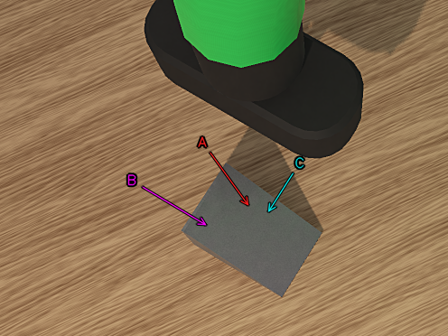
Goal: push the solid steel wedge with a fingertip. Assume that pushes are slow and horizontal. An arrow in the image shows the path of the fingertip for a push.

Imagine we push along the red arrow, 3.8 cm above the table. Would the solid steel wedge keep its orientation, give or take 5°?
No
